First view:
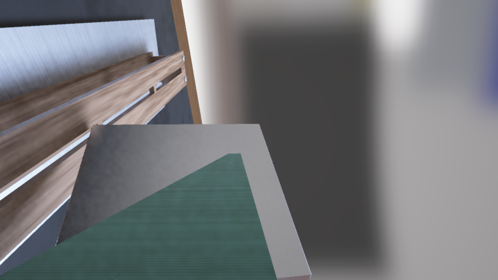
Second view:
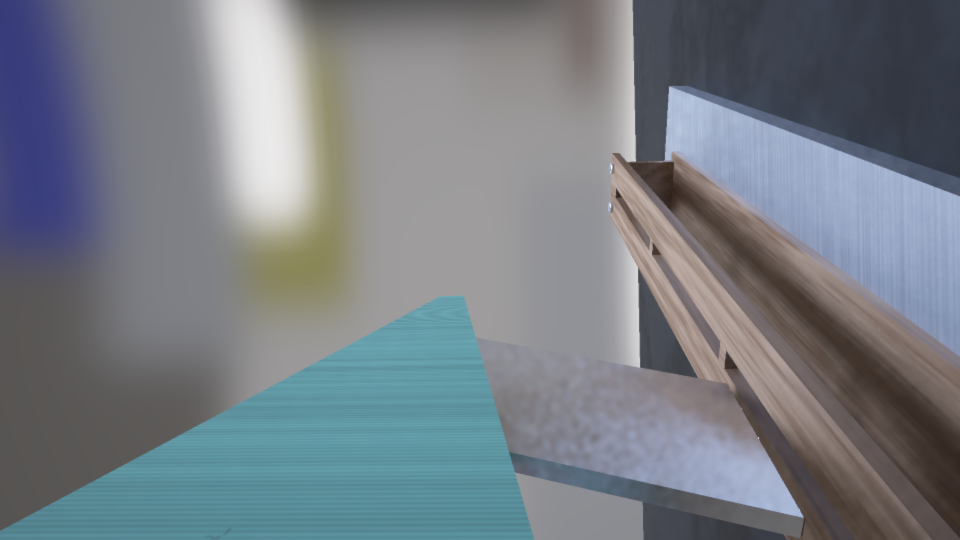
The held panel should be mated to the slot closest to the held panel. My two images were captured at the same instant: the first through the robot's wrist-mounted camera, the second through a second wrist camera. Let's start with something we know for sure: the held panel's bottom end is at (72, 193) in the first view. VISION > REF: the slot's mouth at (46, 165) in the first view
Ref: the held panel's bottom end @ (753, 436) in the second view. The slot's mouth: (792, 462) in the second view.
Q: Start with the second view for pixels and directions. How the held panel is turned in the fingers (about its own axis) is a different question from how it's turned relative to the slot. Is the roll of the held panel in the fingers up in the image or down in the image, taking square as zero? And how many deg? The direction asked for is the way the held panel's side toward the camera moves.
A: 18° up
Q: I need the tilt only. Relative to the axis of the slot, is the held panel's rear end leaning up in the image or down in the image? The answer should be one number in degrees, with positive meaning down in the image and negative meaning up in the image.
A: -13
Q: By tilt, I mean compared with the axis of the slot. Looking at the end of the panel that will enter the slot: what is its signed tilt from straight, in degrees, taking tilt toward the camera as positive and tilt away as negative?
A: 8°
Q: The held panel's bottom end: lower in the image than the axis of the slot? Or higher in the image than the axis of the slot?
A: higher
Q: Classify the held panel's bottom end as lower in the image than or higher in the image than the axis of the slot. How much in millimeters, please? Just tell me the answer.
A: 4 mm higher
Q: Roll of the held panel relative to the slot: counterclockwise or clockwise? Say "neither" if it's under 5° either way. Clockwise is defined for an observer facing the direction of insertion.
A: counterclockwise
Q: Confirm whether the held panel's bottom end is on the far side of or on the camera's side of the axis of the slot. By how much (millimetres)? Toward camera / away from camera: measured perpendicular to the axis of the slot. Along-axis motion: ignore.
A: 7 mm to the camera's side
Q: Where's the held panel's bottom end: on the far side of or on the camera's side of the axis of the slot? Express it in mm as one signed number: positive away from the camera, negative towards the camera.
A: -7
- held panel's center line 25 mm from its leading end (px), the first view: (161, 189)
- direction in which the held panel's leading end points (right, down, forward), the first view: [-0.98, 0.01, -0.21]
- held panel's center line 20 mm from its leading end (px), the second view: (619, 409)
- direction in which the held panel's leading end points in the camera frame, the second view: [0.96, 0.15, -0.24]
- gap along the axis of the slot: 8 mm
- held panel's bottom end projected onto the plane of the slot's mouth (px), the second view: (808, 435)
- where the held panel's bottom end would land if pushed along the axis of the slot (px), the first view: (45, 193)
